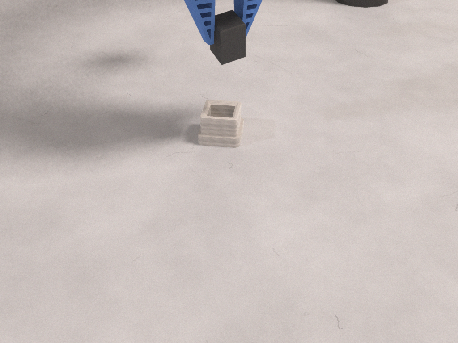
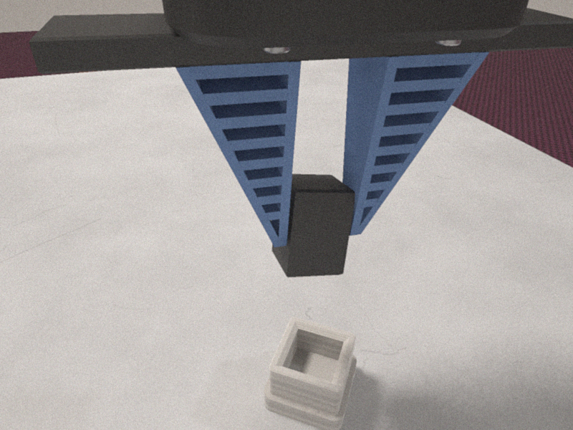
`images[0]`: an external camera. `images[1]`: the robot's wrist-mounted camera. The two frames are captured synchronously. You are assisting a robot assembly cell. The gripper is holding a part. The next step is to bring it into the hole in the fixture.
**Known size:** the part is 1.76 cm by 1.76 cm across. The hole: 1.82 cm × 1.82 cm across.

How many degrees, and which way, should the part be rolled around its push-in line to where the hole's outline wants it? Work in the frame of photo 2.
34° clockwise.

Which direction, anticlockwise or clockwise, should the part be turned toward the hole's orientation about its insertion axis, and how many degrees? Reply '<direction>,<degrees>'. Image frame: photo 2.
clockwise,34

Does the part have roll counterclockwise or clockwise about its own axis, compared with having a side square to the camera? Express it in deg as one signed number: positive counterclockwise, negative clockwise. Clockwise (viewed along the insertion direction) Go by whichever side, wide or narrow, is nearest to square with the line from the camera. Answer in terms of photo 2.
21
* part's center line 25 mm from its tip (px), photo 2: (315, 186)
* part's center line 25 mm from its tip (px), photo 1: (226, 22)
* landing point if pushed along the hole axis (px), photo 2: (300, 349)
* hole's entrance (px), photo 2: (314, 350)
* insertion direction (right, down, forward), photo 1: [0.00, 0.80, 0.60]
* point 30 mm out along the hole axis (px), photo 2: (319, 291)
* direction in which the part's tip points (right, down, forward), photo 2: [-0.10, 0.94, 0.33]
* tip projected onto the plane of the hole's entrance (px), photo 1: (228, 108)
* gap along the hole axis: 41 mm

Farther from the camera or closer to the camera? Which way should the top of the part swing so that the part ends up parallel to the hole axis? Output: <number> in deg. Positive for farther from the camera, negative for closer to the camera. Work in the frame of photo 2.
-15

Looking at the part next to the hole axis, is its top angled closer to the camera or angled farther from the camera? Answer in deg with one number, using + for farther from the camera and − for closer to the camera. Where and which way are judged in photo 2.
15
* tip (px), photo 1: (227, 54)
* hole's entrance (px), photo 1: (221, 109)
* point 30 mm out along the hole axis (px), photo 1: (220, 70)
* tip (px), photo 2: (305, 263)
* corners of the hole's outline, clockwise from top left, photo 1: (210, 102), (235, 103), (231, 116), (206, 114)
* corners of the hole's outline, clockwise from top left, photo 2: (298, 325), (344, 338), (332, 379), (282, 363)

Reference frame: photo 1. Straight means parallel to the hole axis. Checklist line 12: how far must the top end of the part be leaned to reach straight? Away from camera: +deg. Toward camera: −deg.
16°

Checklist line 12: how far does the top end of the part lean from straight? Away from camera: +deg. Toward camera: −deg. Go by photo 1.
-16°

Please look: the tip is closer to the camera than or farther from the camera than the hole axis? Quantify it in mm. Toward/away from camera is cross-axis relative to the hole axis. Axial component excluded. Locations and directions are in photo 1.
farther, 1 mm
